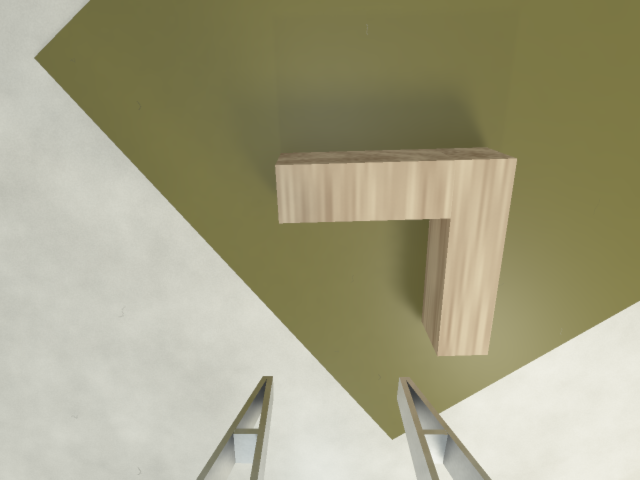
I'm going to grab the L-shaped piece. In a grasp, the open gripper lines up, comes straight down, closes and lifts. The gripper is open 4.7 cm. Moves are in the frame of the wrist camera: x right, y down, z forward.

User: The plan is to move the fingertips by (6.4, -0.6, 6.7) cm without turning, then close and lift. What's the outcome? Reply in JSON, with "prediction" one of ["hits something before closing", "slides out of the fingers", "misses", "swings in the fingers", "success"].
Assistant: {"prediction": "success"}

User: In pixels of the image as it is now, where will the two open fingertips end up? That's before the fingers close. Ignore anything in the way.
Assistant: (405, 330) and (491, 331)
